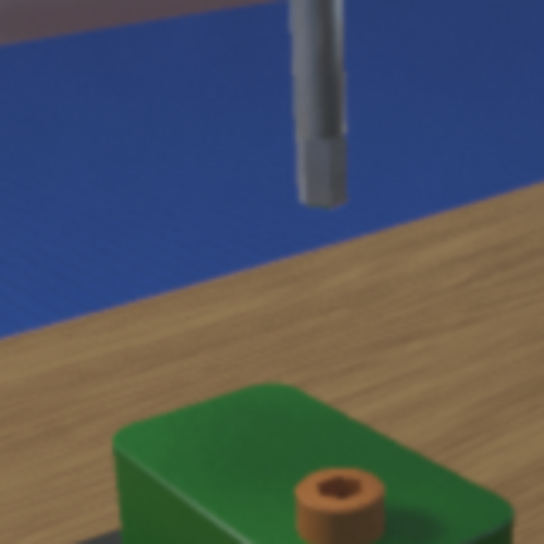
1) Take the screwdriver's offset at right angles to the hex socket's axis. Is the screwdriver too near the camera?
No

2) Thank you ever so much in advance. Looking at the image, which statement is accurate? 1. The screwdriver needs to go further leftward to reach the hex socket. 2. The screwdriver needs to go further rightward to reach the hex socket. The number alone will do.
2

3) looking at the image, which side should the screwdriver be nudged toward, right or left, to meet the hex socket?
right

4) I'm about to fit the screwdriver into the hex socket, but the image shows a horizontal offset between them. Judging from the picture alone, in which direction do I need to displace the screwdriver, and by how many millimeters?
Right, 1.0 mm.
